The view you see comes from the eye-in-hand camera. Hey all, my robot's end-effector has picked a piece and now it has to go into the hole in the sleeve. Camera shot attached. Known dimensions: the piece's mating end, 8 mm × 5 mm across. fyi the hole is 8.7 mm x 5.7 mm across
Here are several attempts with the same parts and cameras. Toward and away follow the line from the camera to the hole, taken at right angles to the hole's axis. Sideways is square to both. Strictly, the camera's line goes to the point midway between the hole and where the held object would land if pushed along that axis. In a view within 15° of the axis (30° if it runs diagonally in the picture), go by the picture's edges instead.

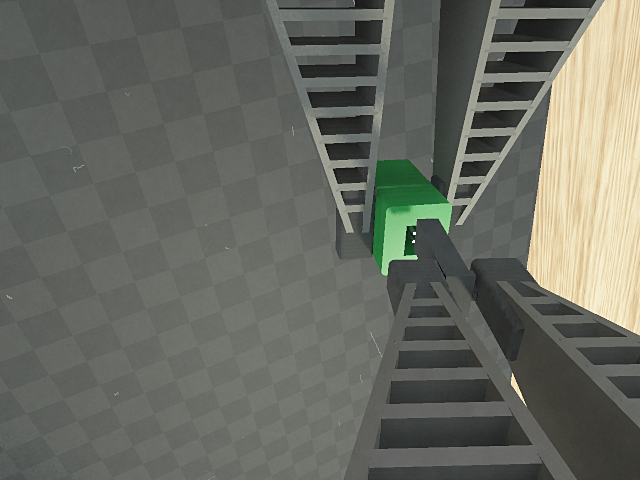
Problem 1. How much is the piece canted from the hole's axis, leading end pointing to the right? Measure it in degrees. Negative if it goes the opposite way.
+5

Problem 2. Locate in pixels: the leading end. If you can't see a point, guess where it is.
[425, 233]

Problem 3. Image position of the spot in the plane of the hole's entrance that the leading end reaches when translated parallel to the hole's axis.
[416, 221]

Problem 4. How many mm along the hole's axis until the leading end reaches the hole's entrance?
6 mm

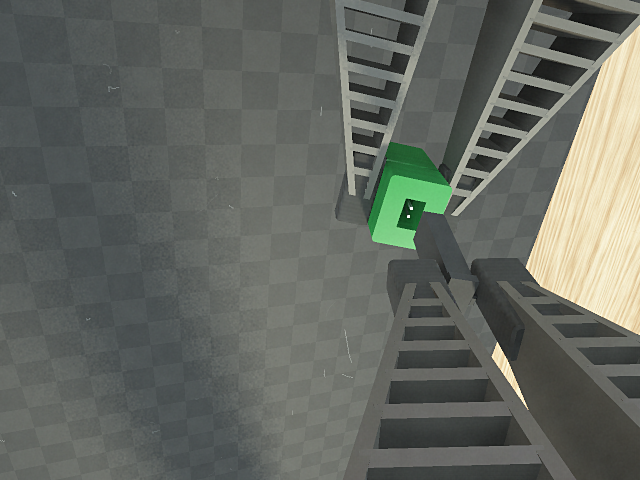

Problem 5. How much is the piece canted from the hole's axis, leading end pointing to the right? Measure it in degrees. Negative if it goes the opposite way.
+3

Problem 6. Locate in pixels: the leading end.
[427, 226]

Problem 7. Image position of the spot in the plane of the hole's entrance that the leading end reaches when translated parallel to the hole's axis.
[414, 200]

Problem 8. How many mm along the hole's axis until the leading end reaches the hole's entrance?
15 mm

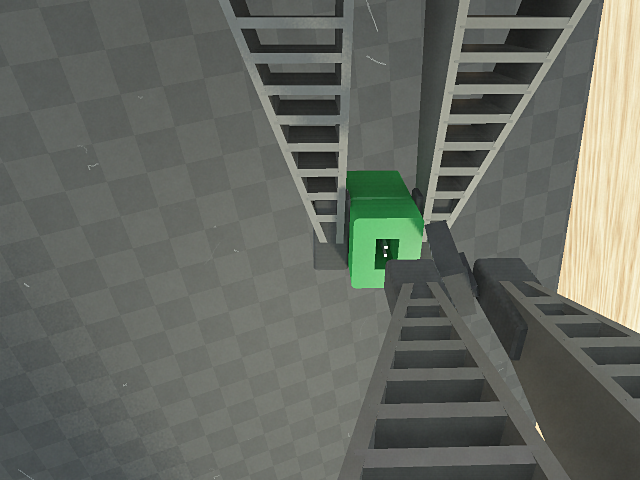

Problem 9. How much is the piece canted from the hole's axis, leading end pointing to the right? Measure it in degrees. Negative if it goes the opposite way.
+5

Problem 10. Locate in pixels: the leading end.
[438, 236]

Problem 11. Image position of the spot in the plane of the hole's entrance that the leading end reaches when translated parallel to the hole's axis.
[435, 232]

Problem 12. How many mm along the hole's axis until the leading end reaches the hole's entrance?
2 mm

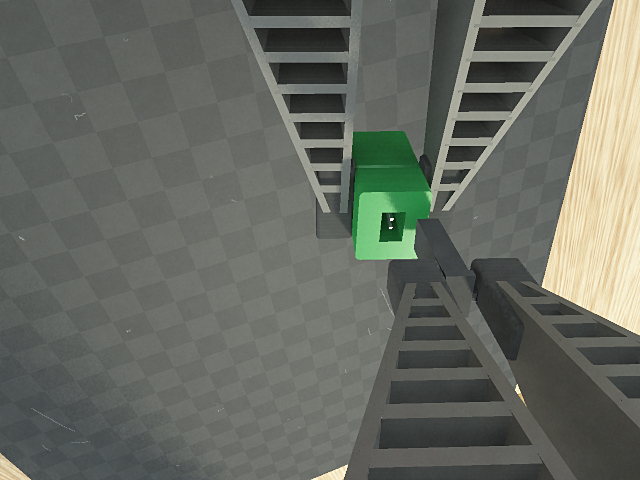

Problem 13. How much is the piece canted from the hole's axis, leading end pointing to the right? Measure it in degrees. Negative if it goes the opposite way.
-3

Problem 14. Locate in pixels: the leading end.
[425, 233]

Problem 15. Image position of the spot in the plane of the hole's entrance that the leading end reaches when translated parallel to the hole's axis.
[423, 227]

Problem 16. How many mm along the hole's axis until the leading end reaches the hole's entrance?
2 mm

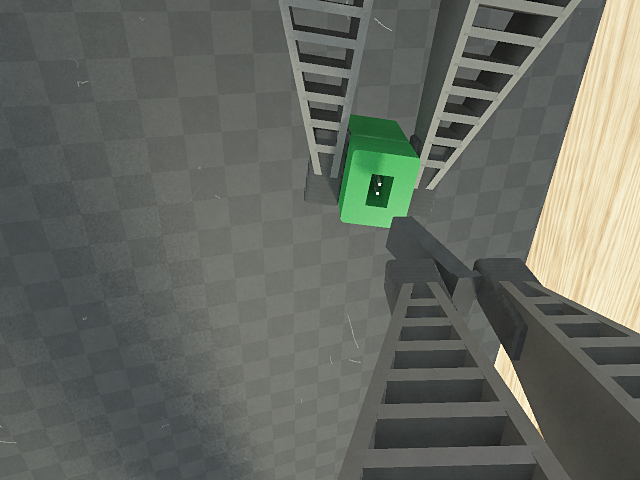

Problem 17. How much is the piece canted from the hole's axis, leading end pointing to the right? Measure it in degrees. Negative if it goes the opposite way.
-17

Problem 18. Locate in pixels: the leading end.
[397, 231]

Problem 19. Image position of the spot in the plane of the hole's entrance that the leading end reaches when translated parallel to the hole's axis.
[389, 207]

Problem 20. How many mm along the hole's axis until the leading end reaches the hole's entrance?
13 mm

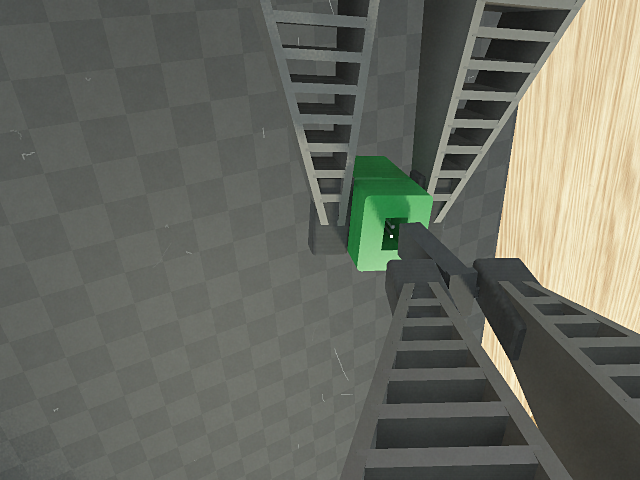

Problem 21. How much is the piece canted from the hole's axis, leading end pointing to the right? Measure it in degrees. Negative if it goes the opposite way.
-1

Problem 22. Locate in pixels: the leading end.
[407, 237]

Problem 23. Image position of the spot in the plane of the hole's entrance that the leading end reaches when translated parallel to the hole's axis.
[403, 233]

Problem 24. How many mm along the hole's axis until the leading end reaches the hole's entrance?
3 mm

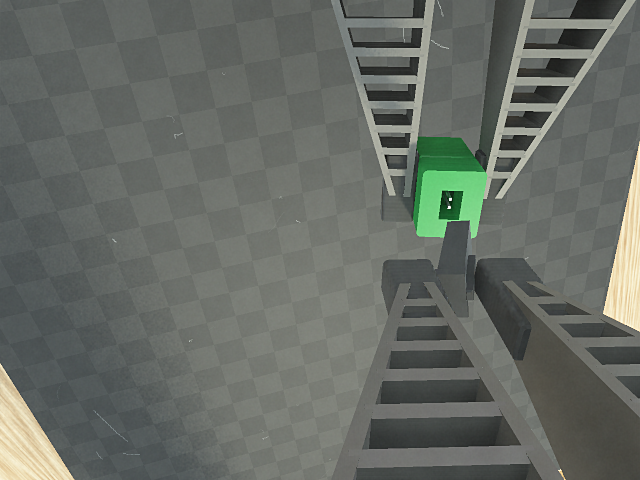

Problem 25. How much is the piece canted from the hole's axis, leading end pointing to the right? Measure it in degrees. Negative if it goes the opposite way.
+13

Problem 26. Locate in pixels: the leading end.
[459, 235]

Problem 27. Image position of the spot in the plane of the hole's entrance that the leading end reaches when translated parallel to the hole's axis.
[445, 201]

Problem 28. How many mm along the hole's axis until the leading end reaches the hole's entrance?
21 mm
